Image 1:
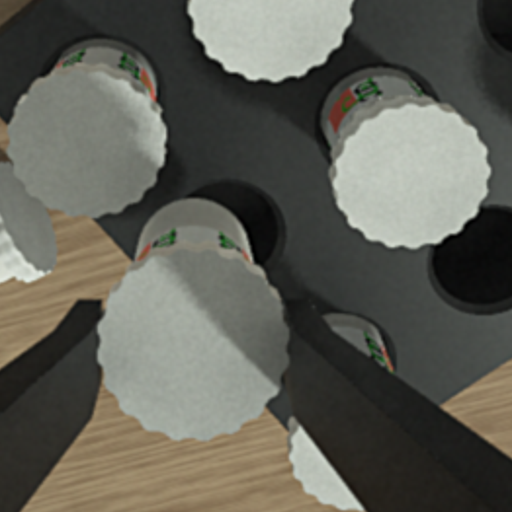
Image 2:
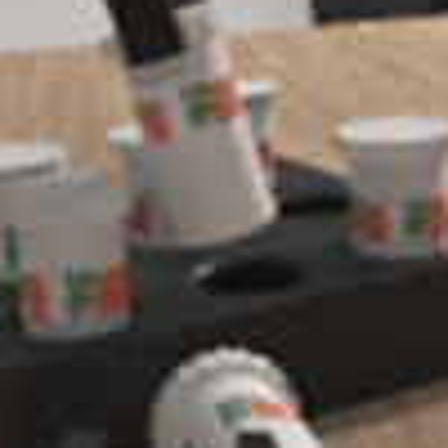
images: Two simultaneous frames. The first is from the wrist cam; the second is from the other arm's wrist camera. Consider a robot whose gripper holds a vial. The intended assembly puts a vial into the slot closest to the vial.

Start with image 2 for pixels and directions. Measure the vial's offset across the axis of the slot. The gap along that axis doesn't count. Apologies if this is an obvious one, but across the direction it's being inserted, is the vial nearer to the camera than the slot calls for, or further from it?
nearer
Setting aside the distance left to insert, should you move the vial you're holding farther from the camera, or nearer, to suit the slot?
Farther
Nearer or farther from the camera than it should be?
nearer
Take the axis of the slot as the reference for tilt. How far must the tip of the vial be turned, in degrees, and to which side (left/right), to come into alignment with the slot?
14 degrees, left
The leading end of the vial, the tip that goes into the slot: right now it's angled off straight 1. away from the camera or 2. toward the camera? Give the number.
2
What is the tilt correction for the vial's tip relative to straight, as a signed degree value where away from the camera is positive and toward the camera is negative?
+3°
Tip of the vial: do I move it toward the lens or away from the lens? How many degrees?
Away from the lens, 3°
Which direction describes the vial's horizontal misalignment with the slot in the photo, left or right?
Left
